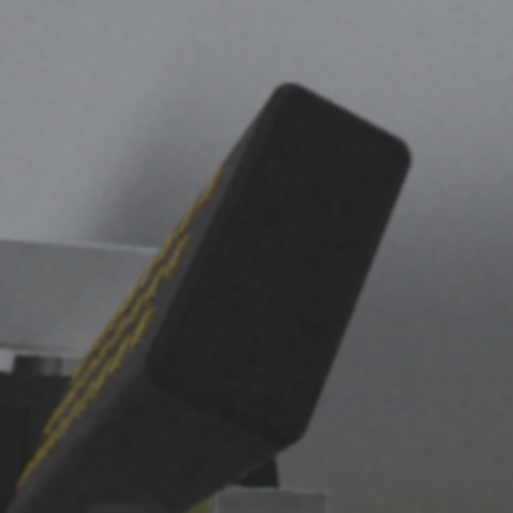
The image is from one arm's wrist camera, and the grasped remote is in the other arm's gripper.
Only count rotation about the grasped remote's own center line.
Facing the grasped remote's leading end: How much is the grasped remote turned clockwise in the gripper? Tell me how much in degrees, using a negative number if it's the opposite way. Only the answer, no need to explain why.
22

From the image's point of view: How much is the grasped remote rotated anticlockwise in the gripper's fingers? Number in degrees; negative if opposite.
-22

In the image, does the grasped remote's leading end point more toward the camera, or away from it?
Toward
